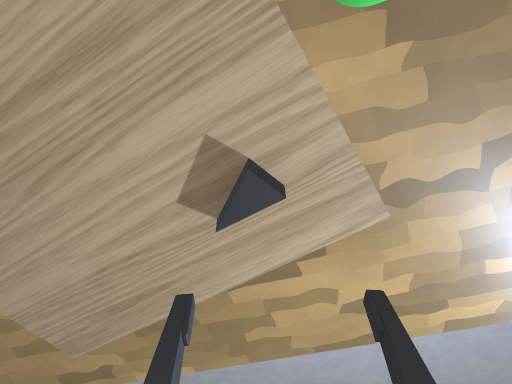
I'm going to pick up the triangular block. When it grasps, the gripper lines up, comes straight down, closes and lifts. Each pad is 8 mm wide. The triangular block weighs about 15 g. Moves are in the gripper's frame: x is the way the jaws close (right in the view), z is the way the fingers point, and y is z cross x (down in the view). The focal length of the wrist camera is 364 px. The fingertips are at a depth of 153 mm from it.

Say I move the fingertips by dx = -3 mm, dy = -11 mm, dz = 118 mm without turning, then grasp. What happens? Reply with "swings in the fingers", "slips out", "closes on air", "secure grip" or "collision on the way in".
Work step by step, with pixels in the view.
Open fingertips: (210, 146) and (316, 144)
Their height above the table: 8 mm
Way in: clear.
Between the pads: nothing. They close 10 mm to the side of it.
Answer: closes on air
